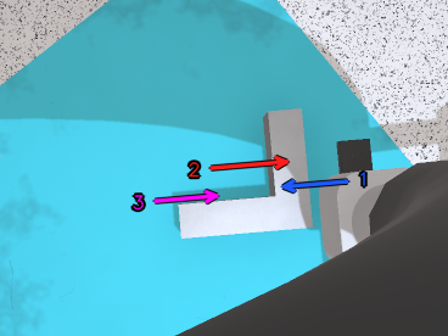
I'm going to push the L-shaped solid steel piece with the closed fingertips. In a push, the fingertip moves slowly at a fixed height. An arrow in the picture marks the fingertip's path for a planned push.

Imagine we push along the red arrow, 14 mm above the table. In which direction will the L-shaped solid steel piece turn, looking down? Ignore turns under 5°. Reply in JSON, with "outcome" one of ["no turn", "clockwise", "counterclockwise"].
{"outcome": "clockwise"}
